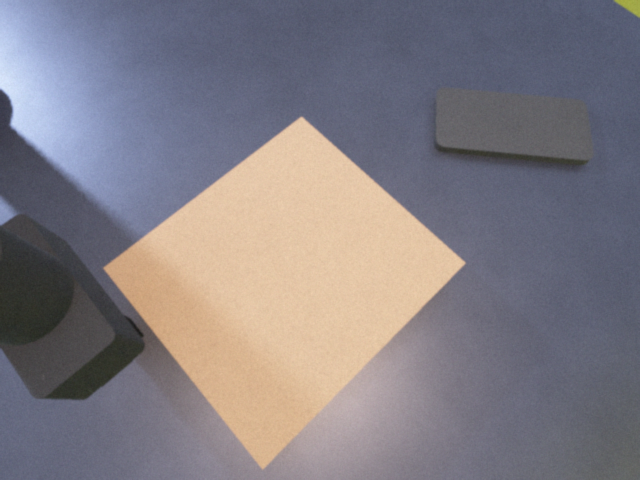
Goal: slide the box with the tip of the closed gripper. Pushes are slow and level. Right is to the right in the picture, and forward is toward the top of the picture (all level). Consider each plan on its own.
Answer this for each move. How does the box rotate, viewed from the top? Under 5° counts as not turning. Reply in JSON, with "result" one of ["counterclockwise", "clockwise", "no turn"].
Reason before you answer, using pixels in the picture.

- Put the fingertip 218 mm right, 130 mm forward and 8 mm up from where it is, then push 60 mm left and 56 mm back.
Center of mass: (287, 273)
Path: (394, 186) to (327, 245)
Looking along the push, its line passes 2 mm left of the center of mass.
That leaves almost no lever to turn it.
Answer: {"result": "no turn"}

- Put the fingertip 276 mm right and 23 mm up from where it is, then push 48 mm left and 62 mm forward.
Center of mass: (287, 273)
Path: (486, 330) to (414, 251)
Looking along the push, its line passes 91 mm right of the center of mass.
Pushing on the right turns it counterclockwise.
Answer: {"result": "counterclockwise"}

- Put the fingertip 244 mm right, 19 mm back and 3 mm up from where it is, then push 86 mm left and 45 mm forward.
Center of mass: (287, 273)
Path: (438, 359) to (327, 301)
Looking along the push, its line passes 3 mm left of the center of mass.
That leaves almost no lever to turn it.
Answer: {"result": "no turn"}
